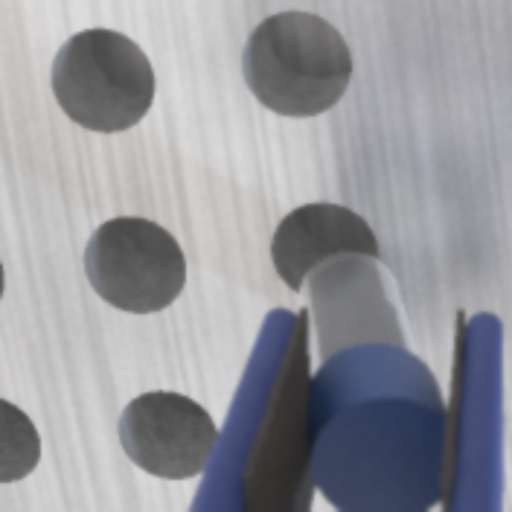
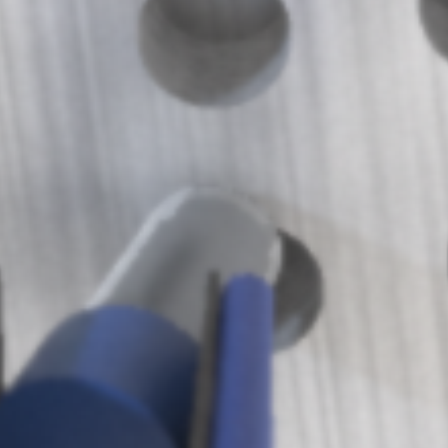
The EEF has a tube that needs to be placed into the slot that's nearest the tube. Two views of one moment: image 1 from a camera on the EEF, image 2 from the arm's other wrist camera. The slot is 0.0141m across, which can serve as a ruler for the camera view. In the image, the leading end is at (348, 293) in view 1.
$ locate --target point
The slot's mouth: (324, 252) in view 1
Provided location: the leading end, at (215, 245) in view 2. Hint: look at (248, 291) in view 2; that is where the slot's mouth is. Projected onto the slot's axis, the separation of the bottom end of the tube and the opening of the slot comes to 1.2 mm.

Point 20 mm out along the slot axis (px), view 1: (305, 311)
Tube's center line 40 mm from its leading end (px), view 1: (379, 432)
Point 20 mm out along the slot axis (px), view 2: (244, 381)
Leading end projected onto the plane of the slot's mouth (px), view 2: (215, 240)
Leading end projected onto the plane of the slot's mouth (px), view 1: (349, 290)
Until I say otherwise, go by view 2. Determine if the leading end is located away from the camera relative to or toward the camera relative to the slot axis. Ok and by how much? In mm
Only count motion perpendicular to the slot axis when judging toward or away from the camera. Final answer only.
Toward, 5 mm
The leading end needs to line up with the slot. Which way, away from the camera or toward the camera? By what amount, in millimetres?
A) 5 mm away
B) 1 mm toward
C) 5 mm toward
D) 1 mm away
A
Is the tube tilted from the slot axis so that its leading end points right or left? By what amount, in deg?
Right, 10°
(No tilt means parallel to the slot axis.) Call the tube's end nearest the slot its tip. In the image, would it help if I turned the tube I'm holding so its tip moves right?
No
